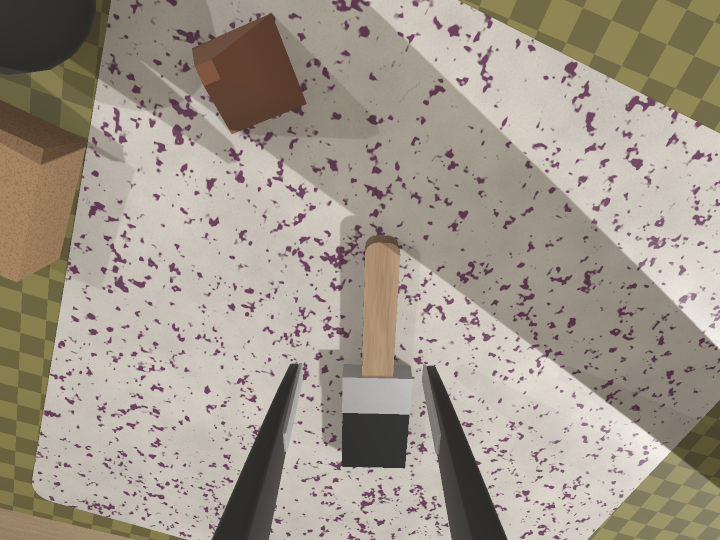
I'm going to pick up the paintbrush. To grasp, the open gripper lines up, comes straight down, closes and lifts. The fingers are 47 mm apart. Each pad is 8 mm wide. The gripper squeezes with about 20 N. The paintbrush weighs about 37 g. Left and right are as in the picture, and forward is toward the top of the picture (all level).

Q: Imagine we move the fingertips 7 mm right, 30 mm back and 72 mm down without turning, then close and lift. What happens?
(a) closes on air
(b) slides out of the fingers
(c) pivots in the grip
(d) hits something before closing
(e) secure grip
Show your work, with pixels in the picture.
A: Open fingertips: (334, 338) and (416, 340)
Their height above the table: 6 mm
Way in: clear.
The fingers overlap it by 6 mm from their tips.
Width at the pads: 17 mm
Once gripped, the pads press on it head-on.
Weight: about 37 g
Center of mass: (376, 379), 27 mm horizontally from the middle of where it's gripped
The pads can hold that.
Answer: e
